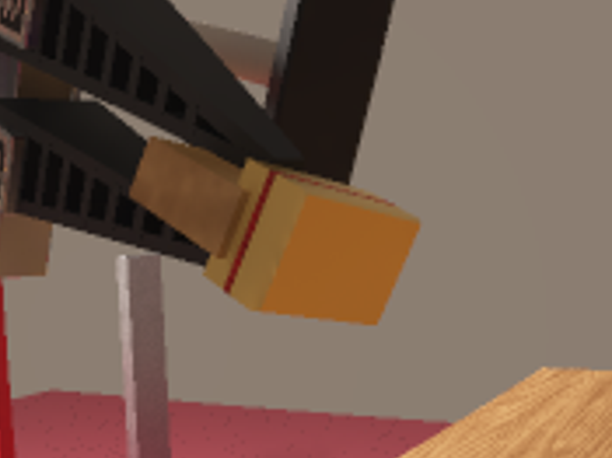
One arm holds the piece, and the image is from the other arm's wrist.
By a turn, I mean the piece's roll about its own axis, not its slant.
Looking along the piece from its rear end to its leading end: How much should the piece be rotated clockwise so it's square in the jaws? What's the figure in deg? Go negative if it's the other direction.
11
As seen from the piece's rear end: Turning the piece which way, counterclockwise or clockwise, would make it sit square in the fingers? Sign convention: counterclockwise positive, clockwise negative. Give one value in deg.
-11
